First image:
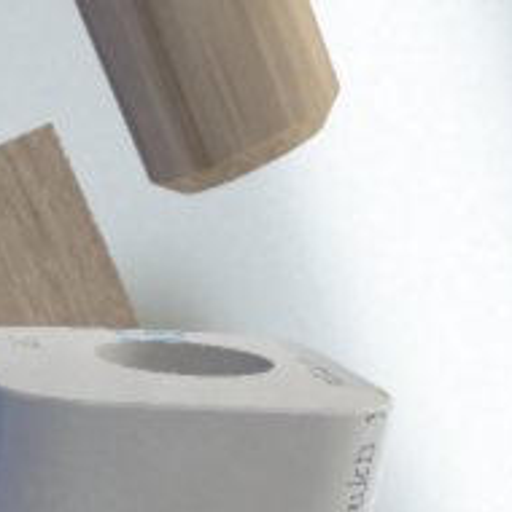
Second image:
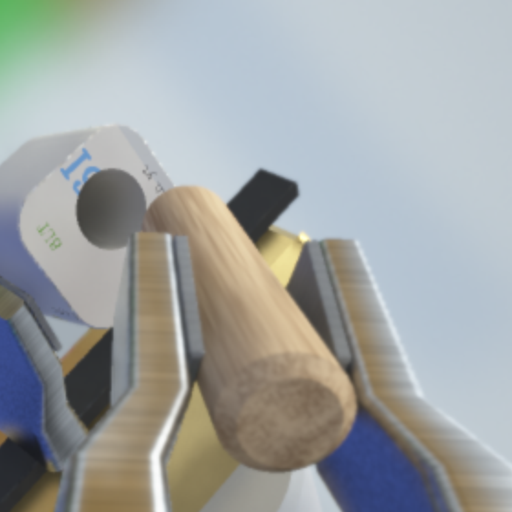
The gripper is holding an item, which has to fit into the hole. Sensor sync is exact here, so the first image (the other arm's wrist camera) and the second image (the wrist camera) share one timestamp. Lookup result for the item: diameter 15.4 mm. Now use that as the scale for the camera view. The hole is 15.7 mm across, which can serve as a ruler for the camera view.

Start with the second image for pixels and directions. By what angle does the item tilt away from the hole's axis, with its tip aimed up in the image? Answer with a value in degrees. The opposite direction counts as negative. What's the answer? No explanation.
18.3
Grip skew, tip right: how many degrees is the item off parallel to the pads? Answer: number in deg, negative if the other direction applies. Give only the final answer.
0.0
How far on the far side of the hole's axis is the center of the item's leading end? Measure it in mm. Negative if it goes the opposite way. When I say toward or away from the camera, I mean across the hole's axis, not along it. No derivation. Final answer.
5
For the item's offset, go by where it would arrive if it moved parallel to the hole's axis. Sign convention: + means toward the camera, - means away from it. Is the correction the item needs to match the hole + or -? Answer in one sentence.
The correction is +.
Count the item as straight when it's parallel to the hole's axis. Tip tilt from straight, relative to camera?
24.3° away from the camera.
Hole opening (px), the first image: (182, 357)
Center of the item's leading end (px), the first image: (251, 159)
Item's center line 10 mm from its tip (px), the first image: (204, 38)
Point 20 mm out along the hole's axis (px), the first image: (217, 114)
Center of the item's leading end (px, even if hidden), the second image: (183, 223)
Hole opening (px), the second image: (111, 209)
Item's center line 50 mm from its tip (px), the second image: (253, 355)
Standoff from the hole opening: 17 mm
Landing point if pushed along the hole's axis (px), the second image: (132, 222)
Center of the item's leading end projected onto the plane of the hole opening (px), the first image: (218, 369)
